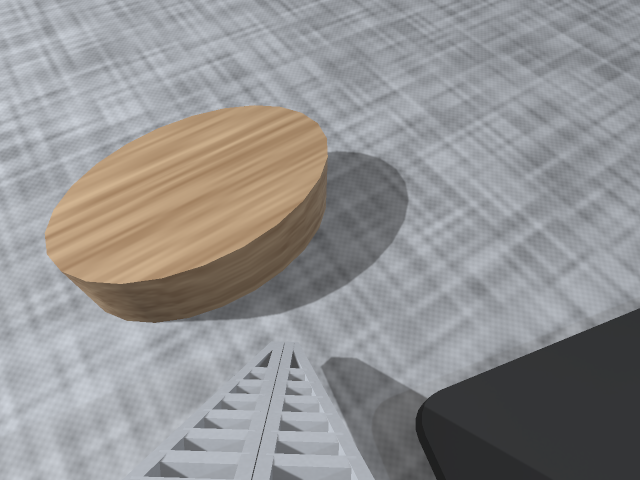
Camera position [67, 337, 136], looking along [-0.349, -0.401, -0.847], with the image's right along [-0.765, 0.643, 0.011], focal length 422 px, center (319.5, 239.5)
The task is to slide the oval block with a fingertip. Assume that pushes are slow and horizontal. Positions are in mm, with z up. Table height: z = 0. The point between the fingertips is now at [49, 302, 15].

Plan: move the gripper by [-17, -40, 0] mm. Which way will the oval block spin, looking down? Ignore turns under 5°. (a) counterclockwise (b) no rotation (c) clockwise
a

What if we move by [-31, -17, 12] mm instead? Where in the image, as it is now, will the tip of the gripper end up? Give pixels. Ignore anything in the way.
[328, 231]

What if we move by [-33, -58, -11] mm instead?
[262, 193]
